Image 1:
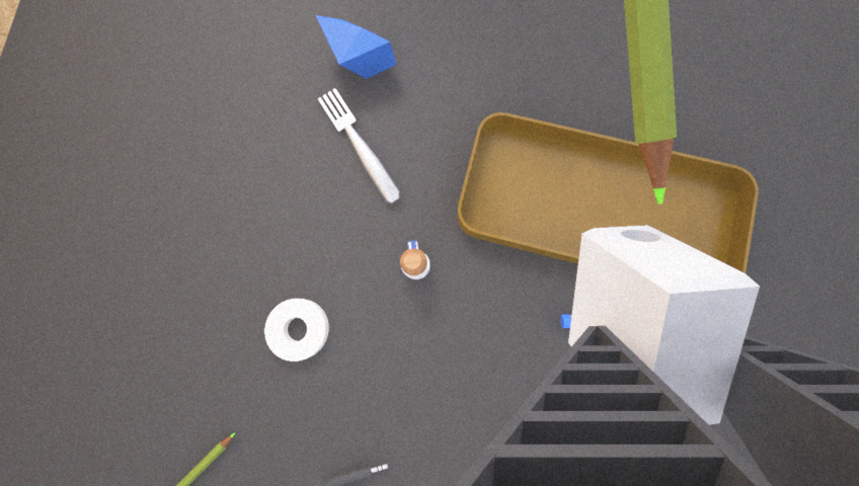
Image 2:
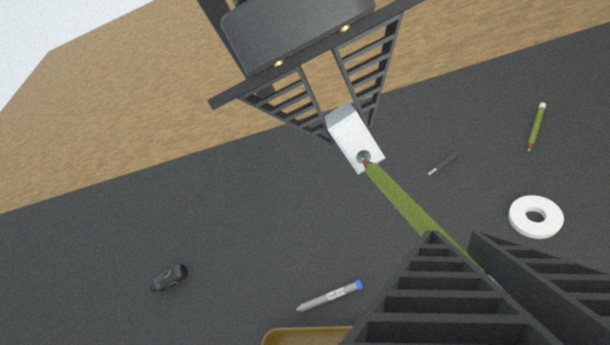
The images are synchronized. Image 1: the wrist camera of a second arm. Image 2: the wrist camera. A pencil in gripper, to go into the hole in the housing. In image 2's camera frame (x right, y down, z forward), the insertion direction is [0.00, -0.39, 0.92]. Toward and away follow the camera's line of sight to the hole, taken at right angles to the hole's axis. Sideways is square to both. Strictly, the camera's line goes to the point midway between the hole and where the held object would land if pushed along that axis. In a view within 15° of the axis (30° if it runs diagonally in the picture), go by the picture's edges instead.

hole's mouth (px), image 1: (640, 235)
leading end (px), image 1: (660, 203)
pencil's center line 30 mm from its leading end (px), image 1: (648, 43)
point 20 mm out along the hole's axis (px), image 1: (657, 138)
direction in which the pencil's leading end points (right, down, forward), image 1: [0.17, 0.97, 0.19]
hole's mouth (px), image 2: (363, 156)
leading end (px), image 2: (361, 158)
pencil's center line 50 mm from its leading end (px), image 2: (416, 217)
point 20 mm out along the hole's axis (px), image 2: (371, 172)
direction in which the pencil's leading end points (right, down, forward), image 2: [-0.22, -0.45, 0.87]
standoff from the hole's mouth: 7.8 mm
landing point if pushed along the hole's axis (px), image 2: (359, 152)
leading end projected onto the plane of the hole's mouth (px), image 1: (653, 240)
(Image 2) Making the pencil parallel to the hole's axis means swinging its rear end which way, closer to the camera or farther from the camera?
closer
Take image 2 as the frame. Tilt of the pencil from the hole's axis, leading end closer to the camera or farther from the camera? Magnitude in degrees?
closer, 9.9°
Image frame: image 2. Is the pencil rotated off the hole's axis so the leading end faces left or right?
left
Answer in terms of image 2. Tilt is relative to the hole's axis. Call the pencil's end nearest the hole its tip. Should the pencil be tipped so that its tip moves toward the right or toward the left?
Its tip should move toward the right.
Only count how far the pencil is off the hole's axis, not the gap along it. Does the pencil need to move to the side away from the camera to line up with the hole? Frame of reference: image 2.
Yes
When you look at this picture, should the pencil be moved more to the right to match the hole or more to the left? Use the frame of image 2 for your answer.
right
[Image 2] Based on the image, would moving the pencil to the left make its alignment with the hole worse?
Yes
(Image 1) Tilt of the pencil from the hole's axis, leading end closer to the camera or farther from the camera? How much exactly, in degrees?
closer, 3.9°
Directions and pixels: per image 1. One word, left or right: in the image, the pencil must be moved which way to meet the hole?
left
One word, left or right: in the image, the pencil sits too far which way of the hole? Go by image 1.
right
